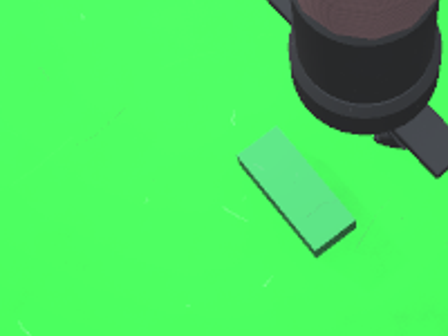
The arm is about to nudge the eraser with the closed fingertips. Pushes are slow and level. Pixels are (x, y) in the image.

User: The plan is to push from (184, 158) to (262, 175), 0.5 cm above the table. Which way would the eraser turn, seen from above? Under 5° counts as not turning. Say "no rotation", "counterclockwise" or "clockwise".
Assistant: clockwise
